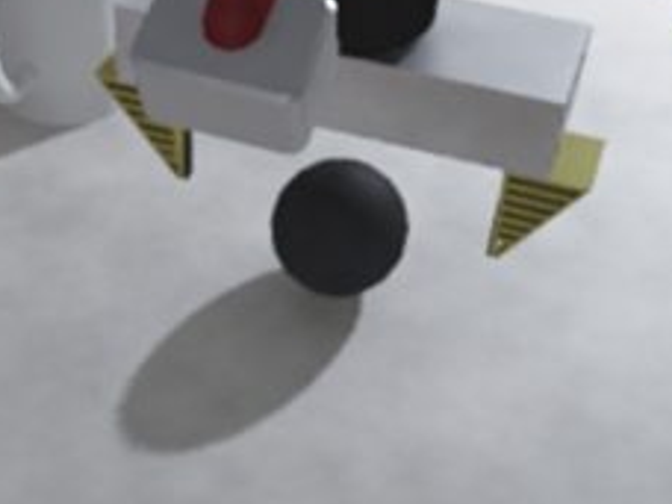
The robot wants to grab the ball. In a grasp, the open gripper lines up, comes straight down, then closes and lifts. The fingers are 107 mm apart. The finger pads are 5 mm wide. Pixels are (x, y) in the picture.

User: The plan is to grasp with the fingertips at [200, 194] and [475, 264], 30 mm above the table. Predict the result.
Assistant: It's held firmly, and lifts cleanly.
